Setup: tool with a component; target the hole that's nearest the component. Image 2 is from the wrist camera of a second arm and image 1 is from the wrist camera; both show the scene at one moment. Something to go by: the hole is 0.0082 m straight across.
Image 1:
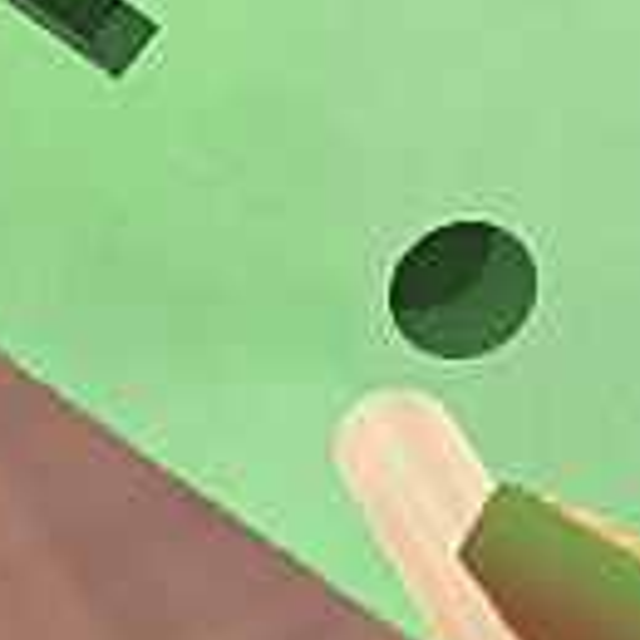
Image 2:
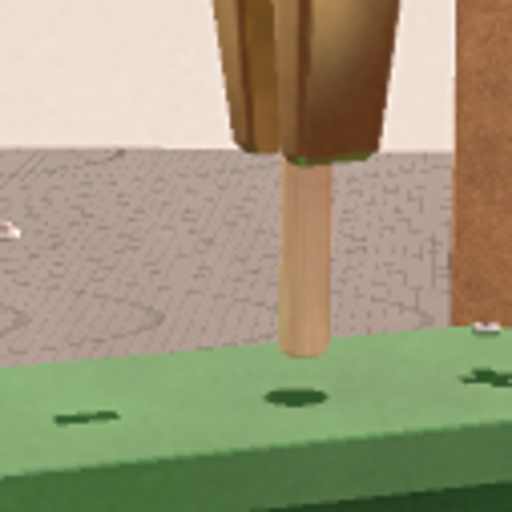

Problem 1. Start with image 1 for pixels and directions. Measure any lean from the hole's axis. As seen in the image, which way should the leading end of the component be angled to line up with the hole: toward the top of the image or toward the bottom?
bottom
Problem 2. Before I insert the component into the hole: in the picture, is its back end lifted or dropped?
Dropped
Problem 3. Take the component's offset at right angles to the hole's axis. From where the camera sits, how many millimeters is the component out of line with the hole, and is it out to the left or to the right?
5.8 mm, to the left
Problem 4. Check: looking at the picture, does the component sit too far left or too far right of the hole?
Too far left
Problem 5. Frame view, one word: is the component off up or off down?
down
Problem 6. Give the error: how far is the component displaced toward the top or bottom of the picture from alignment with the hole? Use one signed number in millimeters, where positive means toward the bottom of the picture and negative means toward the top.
+5.4 mm
